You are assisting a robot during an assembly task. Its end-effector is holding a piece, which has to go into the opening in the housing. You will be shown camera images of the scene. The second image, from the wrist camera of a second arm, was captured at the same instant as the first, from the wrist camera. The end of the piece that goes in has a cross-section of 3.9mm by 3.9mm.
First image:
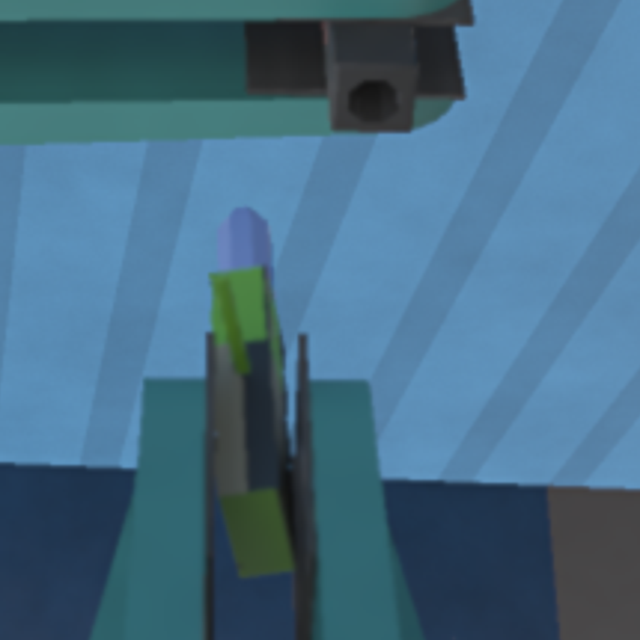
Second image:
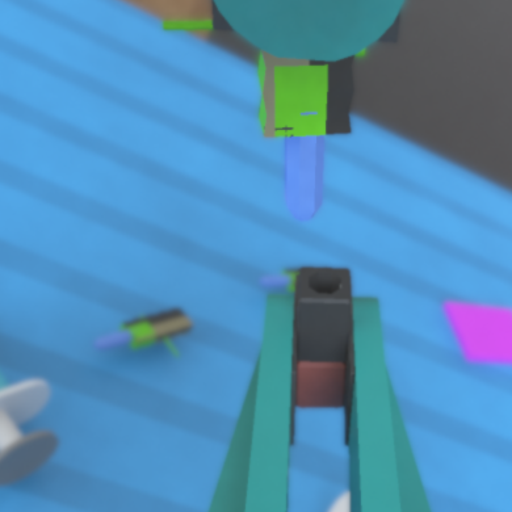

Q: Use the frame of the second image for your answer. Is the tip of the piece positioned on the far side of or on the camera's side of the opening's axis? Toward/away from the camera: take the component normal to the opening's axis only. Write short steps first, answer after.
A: The second image: tip at [303, 215], opening at [325, 282]
The first image: tip at [243, 217], opening at [373, 101]
Let g be the gap along the axis, d the offset away from the second image's camera, and s the offset to the right in the second image
s ≈ -2.9 mm
In the second image it looks 7.1 mm out along the axis: 0.73 g + 0.68 d + 0.01 s = 7.1
In the first image it looks -10.8 mm across the axis (right is positive): 0.99 d - 0.16 s = -10.8
Solving: g = 20.4 mm, d = -11.4 mm
Answer: Camera's side
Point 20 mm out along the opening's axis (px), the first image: [387, 249]
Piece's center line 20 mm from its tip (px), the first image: [252, 397]
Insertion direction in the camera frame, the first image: [-0.10, -0.71, 0.70]
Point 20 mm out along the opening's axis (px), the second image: [331, 159]
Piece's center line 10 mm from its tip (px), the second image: [304, 135]
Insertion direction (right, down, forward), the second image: [-0.12, 0.68, 0.72]
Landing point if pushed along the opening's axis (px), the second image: [300, 342]
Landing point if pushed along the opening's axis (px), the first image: [241, 66]

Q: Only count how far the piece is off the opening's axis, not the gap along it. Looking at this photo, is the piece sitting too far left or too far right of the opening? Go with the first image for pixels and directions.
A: It's sitting too far left.
